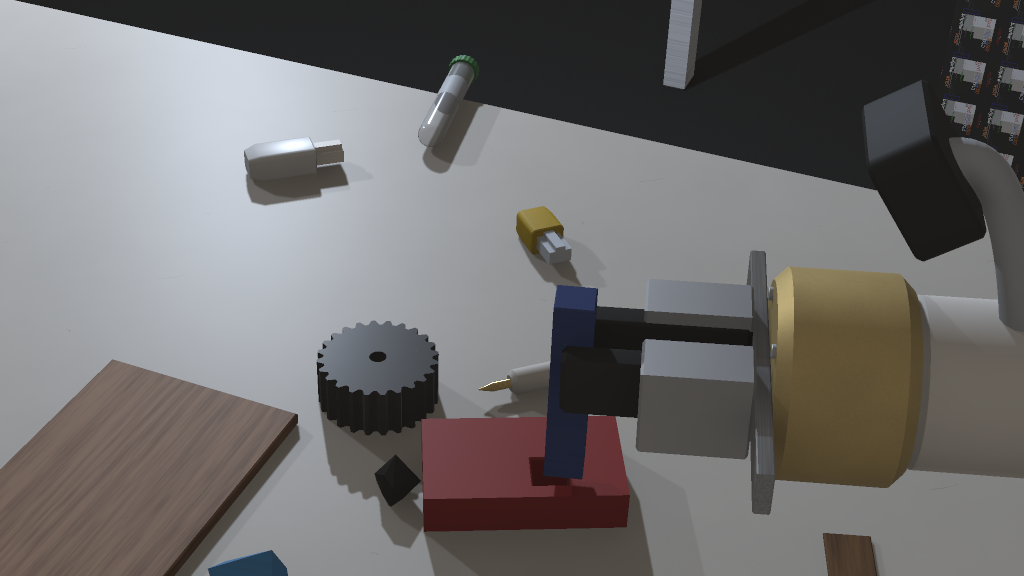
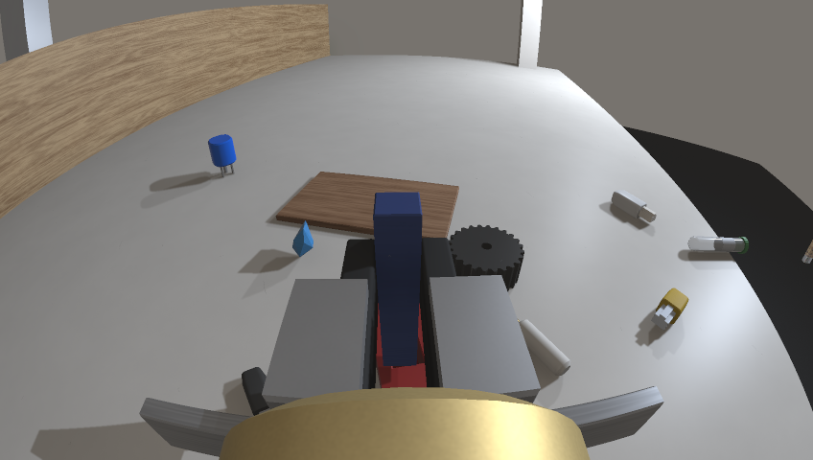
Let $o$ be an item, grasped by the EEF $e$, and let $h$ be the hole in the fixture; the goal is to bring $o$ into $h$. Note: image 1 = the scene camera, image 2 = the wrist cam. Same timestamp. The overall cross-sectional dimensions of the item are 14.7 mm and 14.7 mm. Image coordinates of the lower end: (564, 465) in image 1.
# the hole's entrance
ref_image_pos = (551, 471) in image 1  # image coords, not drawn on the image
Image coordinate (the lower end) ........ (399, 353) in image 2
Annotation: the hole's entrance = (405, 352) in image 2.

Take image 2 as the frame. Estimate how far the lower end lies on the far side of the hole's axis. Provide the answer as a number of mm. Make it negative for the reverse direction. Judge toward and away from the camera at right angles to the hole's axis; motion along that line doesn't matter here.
-5.0

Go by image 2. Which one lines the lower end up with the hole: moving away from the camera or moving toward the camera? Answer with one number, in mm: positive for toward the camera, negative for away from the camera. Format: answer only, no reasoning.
-5.0

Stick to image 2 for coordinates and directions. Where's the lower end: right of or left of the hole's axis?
left

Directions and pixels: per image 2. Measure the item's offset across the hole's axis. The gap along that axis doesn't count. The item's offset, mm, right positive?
-2.8 mm

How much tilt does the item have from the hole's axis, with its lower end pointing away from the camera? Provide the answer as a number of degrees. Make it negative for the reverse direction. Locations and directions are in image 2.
0

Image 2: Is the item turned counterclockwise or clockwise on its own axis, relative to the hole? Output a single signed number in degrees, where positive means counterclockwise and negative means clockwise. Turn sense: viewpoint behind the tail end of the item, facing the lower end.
-10

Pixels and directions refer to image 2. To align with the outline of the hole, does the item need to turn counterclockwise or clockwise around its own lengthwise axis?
counterclockwise
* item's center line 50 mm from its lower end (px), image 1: (571, 362)
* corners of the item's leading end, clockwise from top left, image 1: (548, 452), (583, 455), (581, 479), (544, 475)
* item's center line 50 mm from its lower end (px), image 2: (398, 271)
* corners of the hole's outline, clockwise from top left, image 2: (387, 342), (417, 337), (424, 362), (392, 367)
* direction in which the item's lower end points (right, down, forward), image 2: [0.00, 0.83, 0.56]
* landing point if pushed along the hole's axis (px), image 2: (399, 360)
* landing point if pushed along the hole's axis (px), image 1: (563, 477)
